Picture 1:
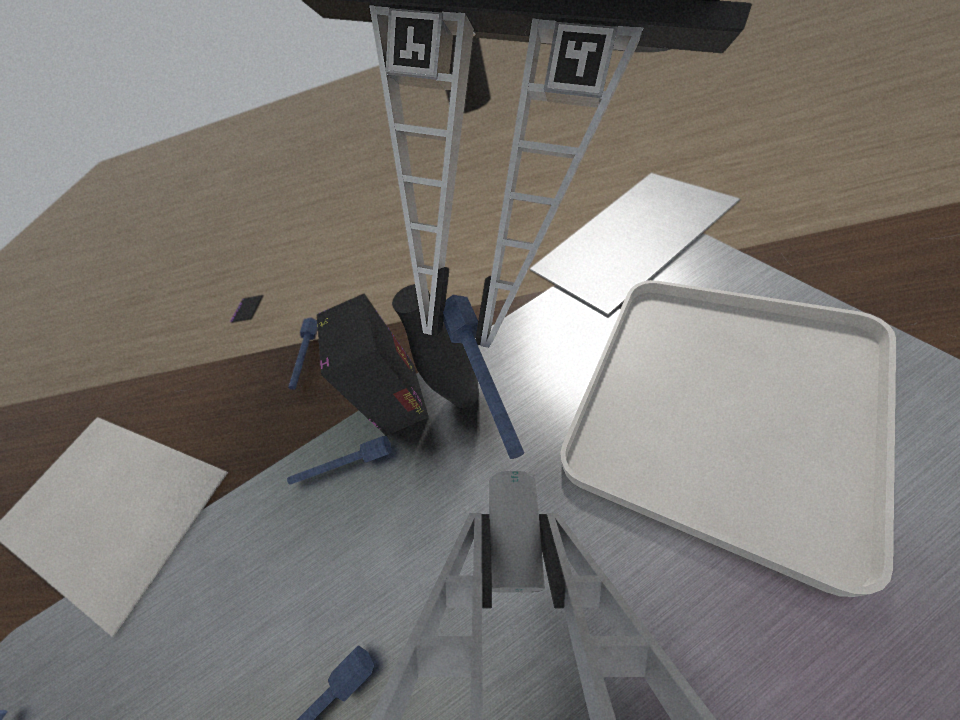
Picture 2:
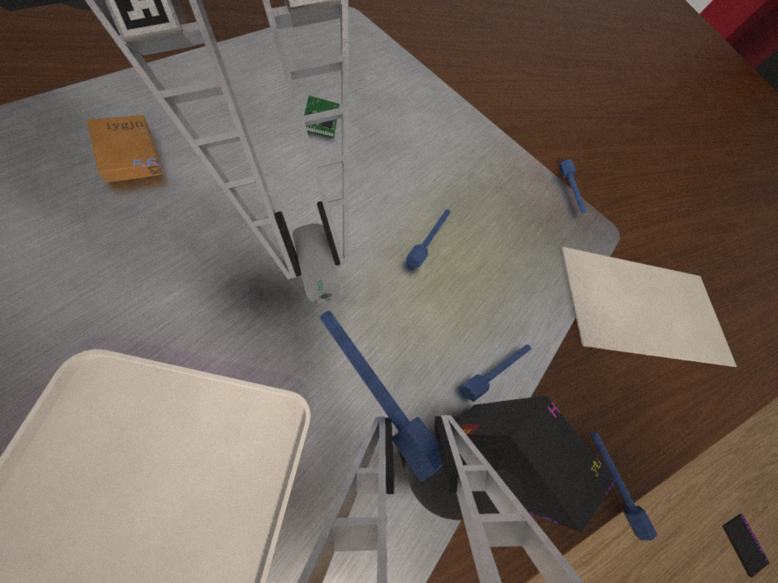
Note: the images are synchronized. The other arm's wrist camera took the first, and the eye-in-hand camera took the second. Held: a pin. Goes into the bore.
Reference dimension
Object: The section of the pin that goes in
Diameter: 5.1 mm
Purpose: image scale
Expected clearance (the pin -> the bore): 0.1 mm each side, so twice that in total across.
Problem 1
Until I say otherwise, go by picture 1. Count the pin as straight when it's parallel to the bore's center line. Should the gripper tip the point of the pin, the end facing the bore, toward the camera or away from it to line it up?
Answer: Toward the camera

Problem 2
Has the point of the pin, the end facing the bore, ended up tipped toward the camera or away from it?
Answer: Away from it

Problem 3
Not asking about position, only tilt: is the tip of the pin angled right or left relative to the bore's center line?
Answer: Right

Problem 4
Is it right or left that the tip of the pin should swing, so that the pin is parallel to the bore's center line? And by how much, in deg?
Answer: Left, 19°
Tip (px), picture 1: (517, 455)
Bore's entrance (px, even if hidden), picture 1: (512, 477)
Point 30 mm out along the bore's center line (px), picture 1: (508, 393)
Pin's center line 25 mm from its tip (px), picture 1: (489, 390)
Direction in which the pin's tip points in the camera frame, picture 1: [0.34, 0.79, -0.51]
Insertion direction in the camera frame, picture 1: [0.00, 0.82, -0.58]
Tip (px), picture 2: (325, 314)
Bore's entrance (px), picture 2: (325, 296)
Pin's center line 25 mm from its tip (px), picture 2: (361, 365)
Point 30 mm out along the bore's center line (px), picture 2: (343, 368)
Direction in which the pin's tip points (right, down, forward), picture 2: [-0.60, -0.74, 0.30]
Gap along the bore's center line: 7.4 mm
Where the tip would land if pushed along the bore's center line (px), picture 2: (320, 298)
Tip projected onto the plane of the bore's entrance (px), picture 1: (518, 478)
